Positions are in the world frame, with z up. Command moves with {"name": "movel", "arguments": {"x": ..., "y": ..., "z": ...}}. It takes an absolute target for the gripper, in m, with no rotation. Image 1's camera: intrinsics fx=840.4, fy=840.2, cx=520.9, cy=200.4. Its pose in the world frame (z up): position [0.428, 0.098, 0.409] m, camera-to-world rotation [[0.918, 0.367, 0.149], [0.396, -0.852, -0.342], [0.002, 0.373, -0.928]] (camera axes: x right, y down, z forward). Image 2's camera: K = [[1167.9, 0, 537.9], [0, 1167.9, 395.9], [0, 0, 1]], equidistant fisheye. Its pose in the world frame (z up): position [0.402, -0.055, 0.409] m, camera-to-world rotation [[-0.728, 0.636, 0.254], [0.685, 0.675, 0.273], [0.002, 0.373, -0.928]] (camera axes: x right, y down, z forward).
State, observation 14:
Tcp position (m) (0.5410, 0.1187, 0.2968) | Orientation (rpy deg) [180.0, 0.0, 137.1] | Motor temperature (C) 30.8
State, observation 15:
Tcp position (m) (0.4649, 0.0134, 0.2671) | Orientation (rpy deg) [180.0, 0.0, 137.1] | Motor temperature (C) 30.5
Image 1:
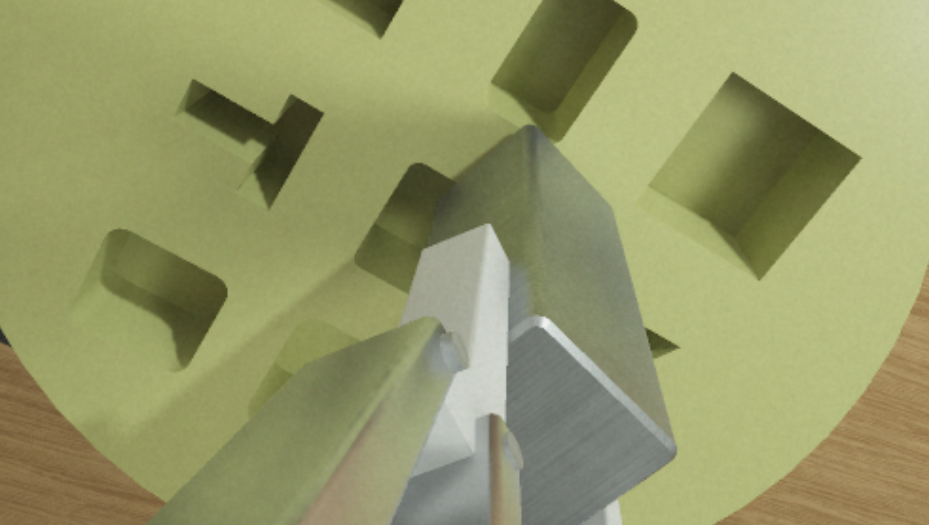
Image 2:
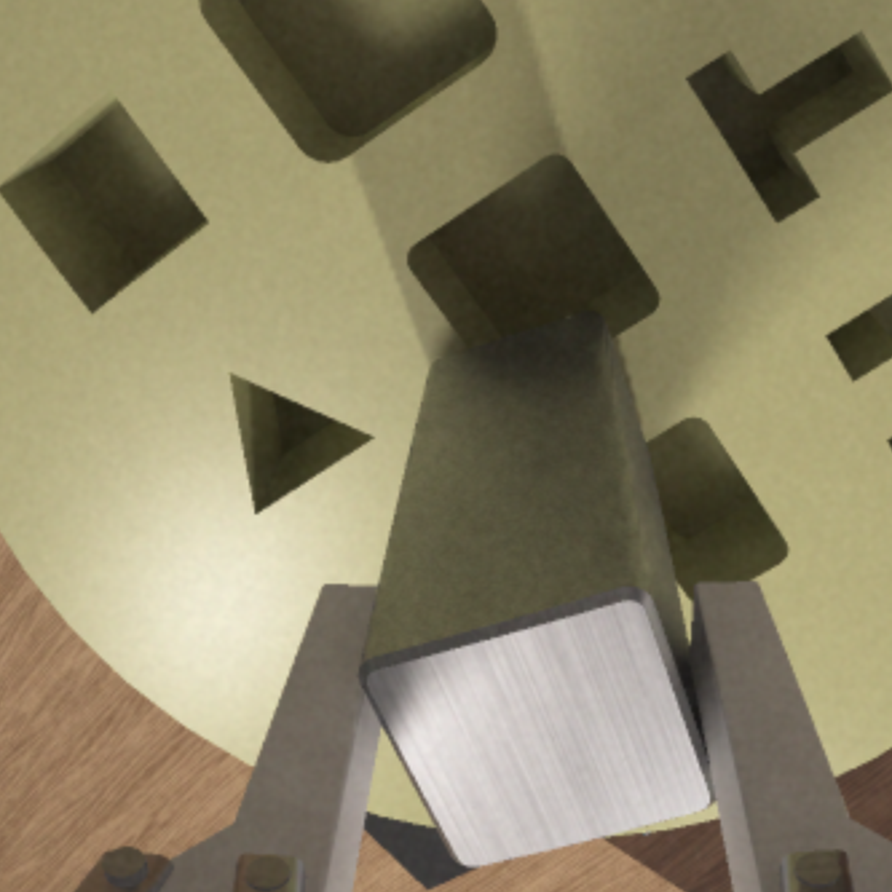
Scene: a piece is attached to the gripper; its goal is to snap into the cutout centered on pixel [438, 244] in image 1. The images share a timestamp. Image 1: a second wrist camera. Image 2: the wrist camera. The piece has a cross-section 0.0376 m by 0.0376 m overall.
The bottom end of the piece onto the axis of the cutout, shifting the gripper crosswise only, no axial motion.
{"name": "movel", "arguments": {"x": 0.4465, "y": -0.0083, "z": 0.2671}}

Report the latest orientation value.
[180.0, 0.0, 137.1]

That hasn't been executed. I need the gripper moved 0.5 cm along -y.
{"name": "movel", "arguments": {"x": 0.4649, "y": 0.0084, "z": 0.2671}}
